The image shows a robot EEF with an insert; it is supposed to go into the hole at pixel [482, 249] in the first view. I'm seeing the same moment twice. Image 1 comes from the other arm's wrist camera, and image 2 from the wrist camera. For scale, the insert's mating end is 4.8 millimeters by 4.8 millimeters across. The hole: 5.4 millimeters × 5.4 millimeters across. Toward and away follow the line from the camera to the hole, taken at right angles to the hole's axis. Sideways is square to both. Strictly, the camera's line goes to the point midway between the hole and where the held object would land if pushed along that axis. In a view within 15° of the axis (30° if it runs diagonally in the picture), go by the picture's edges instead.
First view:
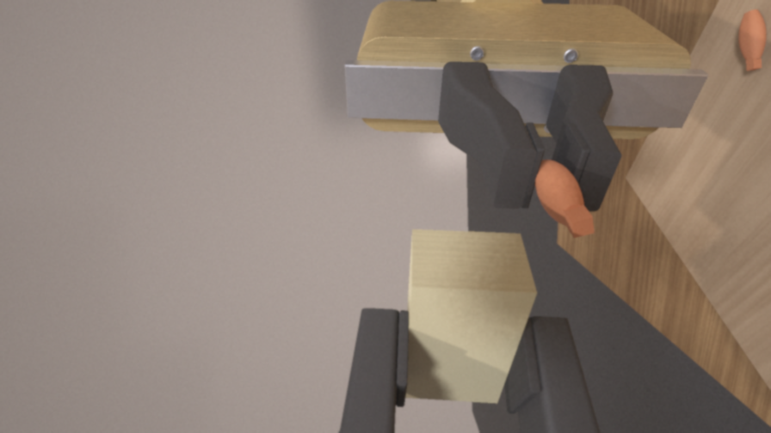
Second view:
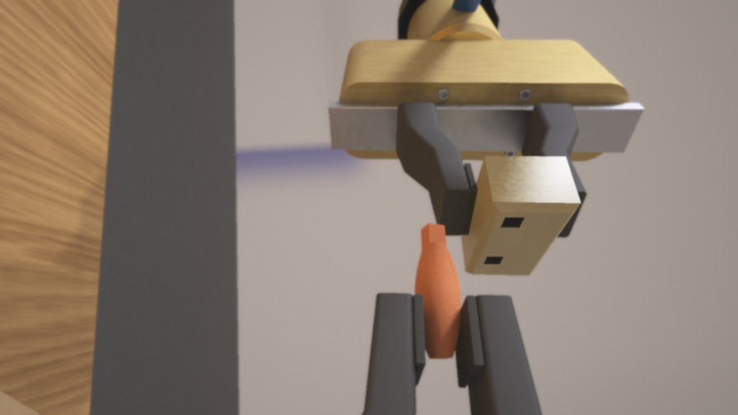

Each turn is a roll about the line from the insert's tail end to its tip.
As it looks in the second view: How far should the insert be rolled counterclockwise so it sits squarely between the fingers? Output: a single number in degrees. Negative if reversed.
20
